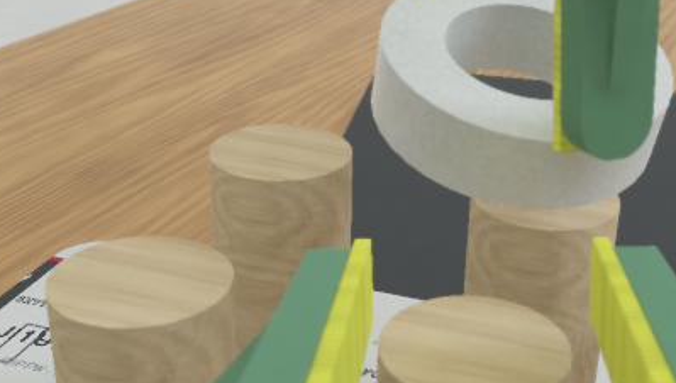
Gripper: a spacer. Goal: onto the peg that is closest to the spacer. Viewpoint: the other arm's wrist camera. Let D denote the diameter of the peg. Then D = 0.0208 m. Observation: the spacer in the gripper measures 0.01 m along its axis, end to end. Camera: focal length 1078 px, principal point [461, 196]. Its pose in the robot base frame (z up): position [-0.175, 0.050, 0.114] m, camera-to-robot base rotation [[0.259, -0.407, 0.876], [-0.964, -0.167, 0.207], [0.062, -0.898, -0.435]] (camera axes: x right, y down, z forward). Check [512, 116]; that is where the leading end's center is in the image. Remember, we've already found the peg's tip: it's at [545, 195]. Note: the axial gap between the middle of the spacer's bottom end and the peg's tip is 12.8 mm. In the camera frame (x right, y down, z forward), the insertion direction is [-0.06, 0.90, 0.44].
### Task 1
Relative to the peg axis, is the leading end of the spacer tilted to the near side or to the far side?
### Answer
far side
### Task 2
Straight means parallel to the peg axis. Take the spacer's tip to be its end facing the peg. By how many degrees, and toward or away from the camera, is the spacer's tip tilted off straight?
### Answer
14 degrees, away from the camera.
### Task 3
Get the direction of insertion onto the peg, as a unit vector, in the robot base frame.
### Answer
[0.00, 0.00, -1.00]
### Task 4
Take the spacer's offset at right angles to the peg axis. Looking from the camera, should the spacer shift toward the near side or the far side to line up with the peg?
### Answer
Far side
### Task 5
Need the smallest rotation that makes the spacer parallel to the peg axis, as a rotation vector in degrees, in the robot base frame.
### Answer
[-10, 12, 0]
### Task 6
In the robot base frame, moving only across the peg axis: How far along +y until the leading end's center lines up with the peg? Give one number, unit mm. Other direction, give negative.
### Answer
-4.9
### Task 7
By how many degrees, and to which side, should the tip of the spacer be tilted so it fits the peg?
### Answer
7° to the right
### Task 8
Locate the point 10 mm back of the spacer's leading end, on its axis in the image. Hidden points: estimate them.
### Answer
[527, 52]
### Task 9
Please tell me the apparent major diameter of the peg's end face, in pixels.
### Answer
149
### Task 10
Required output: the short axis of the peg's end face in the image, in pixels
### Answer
64
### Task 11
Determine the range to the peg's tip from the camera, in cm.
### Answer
15.1 cm
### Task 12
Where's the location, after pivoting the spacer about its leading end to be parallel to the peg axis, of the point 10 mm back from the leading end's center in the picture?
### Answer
[518, 43]
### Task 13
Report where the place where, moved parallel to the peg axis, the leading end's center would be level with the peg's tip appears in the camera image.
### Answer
[504, 203]
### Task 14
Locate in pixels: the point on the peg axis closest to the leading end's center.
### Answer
[554, 110]
